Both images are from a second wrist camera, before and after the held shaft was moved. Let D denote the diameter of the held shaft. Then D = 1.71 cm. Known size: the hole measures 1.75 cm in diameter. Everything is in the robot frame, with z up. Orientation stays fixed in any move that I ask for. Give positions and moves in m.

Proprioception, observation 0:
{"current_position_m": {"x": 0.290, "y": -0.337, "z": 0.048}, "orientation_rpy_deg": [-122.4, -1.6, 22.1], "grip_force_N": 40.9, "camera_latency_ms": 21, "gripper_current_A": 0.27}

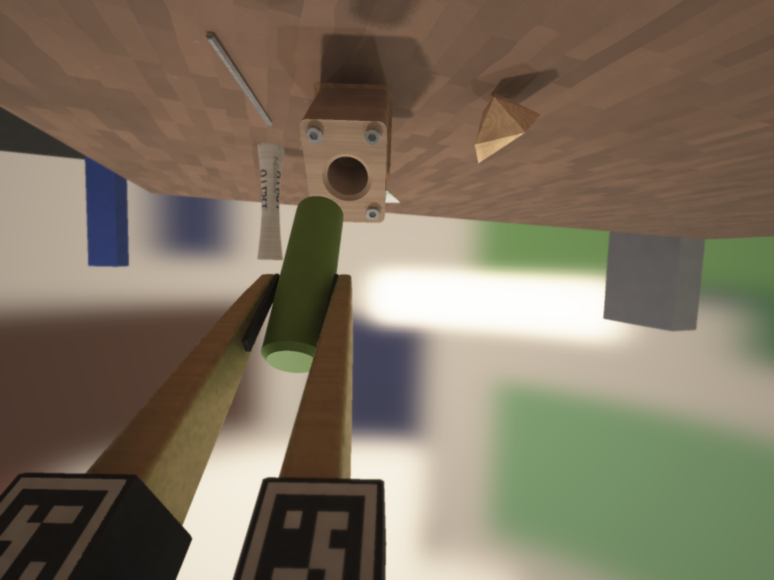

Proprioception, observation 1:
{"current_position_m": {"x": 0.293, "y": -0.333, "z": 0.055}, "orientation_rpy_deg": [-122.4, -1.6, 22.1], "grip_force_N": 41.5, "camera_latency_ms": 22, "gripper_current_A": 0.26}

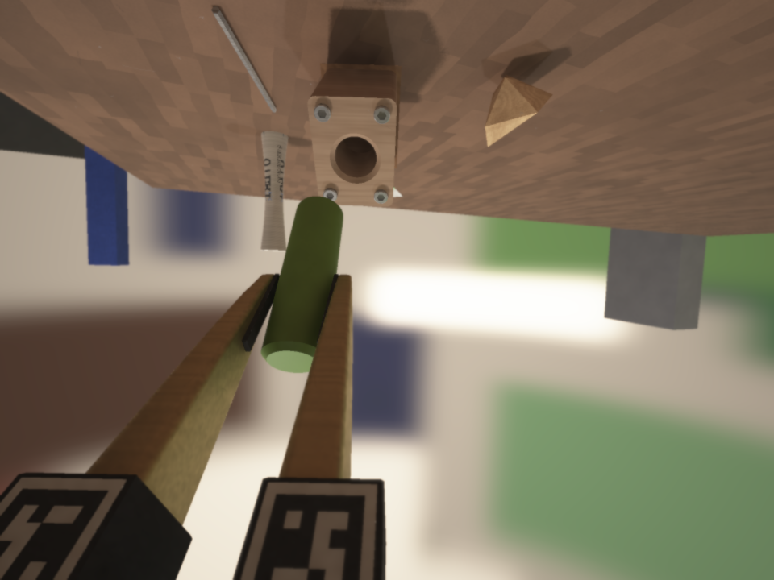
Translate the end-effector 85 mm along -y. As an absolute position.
{"x": 0.293, "y": -0.418, "z": 0.055}

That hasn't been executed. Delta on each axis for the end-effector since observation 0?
{"x": 0.003, "y": 0.004, "z": 0.007}
